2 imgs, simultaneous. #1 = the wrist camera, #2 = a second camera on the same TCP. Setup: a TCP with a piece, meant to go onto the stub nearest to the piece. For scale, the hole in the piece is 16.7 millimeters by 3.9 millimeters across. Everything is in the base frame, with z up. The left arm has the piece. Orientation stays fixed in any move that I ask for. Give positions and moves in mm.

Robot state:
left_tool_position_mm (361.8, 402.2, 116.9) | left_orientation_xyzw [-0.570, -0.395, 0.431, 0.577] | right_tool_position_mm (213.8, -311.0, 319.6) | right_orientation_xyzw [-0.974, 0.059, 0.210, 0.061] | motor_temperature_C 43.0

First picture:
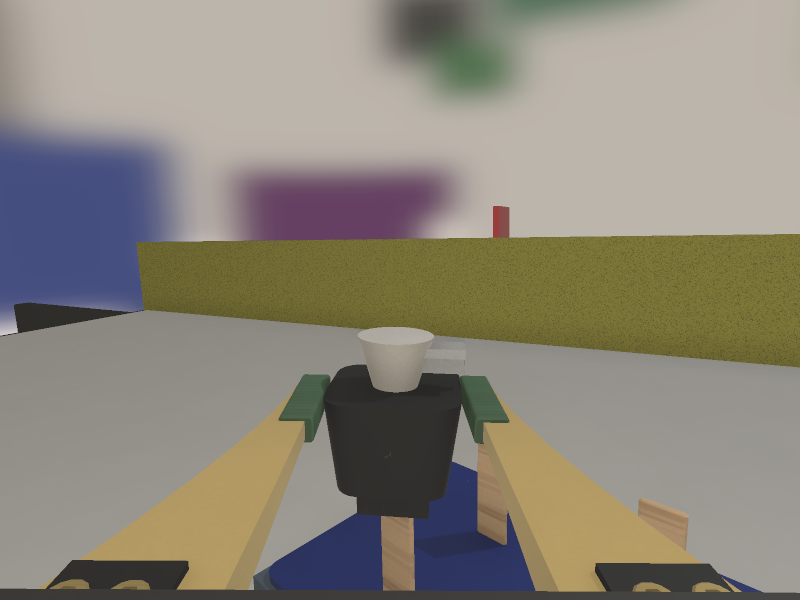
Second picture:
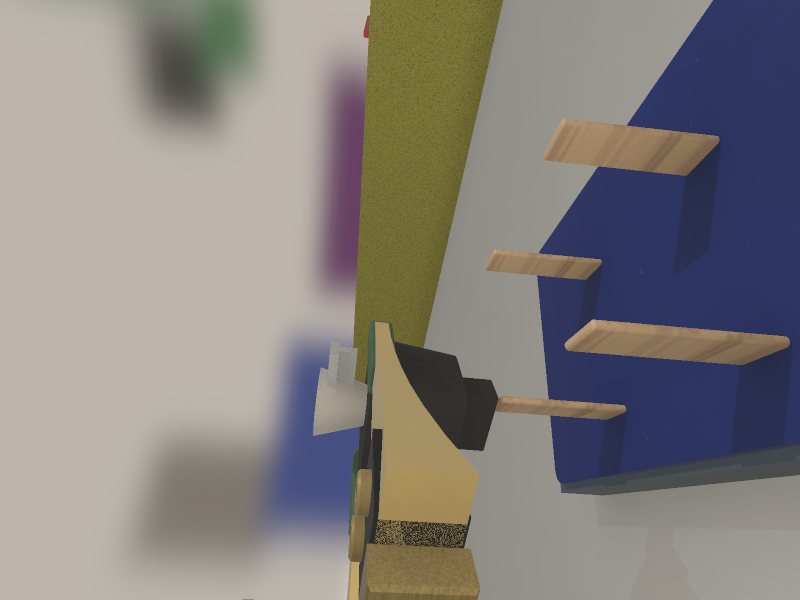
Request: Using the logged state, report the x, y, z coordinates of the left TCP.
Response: (361.8, 402.2, 116.9)
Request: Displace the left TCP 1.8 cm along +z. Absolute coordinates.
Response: (361.8, 402.2, 134.9)
